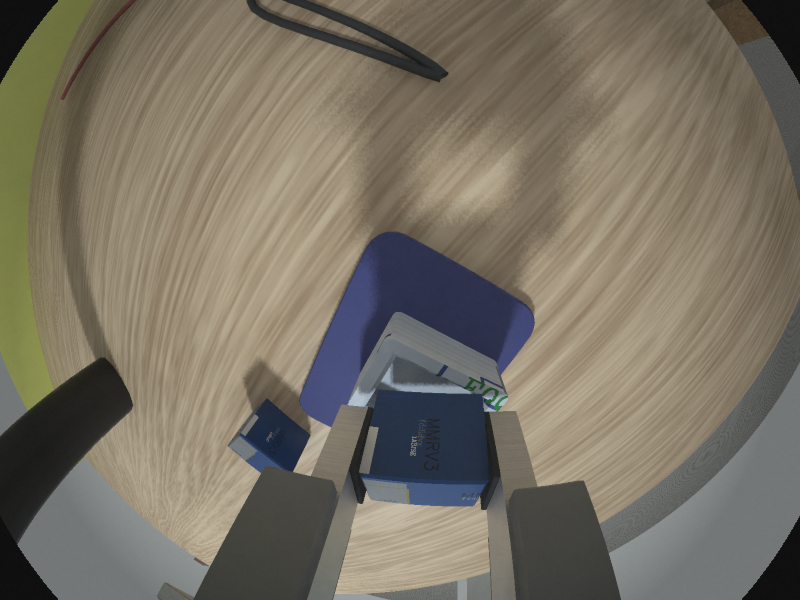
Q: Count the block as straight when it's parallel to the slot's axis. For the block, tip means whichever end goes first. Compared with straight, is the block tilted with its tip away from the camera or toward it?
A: It's tilted with its tip toward the camera.
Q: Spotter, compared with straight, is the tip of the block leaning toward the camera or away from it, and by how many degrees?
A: Toward the camera, 12°
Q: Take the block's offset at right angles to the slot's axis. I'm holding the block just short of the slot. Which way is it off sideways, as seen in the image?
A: Right.
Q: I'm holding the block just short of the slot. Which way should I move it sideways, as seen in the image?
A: Left.
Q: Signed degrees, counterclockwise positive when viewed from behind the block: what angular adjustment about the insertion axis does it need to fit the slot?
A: -29
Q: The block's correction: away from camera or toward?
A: Away from the camera.
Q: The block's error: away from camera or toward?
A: Toward the camera.
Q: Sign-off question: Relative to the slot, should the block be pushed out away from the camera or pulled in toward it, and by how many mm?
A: Out away from the camera, 1.9 mm
